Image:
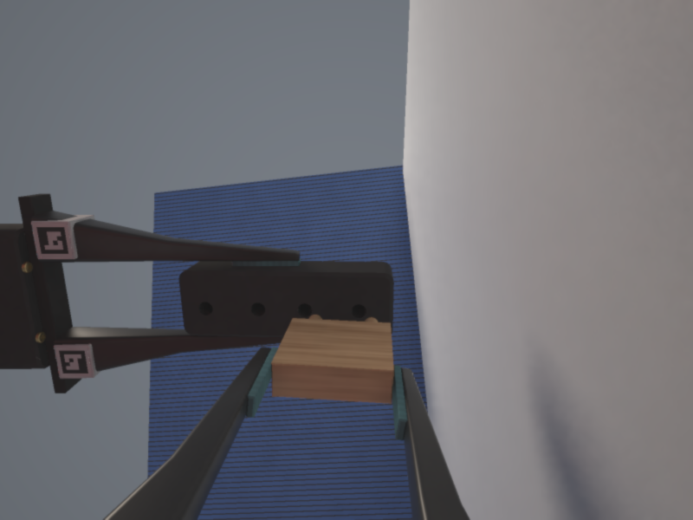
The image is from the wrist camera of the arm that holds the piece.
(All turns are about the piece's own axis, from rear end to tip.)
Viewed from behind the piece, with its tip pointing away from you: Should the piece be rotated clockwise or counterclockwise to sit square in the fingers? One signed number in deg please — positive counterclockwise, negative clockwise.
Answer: -6

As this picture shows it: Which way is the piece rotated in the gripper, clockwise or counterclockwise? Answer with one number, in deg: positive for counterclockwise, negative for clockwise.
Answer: 6

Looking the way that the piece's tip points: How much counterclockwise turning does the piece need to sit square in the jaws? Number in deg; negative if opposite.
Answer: -6

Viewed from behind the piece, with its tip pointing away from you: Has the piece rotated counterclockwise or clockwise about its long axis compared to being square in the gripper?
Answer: Counterclockwise
